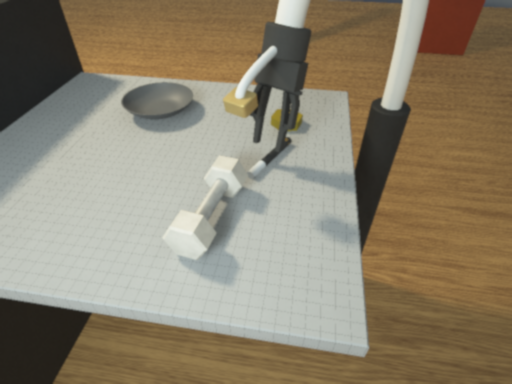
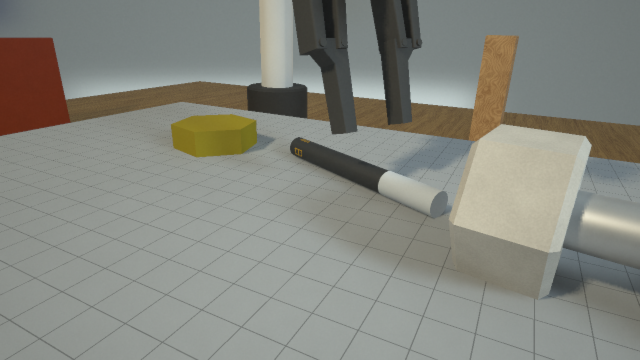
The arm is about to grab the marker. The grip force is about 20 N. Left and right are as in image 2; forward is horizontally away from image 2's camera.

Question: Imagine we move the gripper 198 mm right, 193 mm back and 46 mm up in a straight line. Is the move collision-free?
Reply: No
